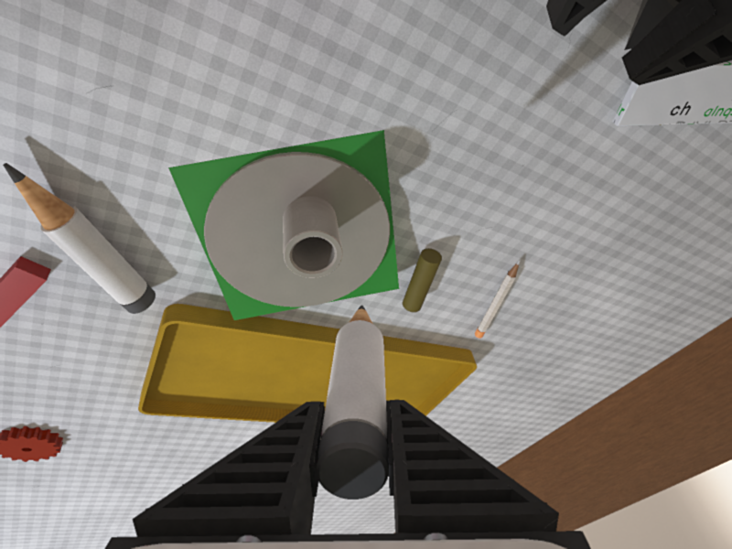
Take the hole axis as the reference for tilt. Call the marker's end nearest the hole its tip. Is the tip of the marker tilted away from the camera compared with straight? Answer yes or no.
yes
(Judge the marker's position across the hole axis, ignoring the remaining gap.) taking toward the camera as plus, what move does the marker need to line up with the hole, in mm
+10.1 mm
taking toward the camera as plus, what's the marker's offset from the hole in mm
-10.1 mm
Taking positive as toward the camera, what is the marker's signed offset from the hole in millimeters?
-10.1 mm
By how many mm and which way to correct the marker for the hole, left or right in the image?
18.7 mm left
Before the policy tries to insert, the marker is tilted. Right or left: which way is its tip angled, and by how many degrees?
Right, 7 degrees
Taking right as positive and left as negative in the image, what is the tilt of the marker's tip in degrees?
7°
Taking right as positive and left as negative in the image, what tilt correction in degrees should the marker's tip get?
-7°
